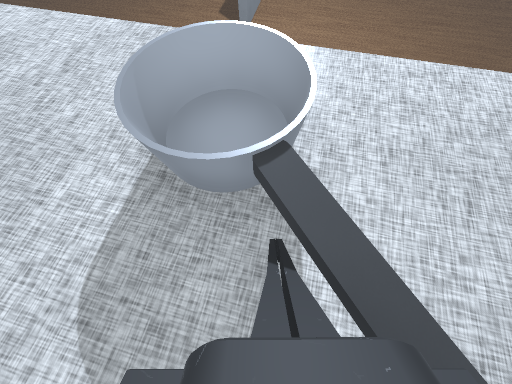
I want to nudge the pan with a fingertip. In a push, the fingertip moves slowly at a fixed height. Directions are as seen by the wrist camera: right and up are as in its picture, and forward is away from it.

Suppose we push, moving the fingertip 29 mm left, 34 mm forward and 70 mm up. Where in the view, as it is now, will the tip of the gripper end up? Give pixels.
(233, 139)

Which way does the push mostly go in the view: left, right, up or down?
up

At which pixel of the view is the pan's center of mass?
(230, 124)

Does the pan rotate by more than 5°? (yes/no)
no
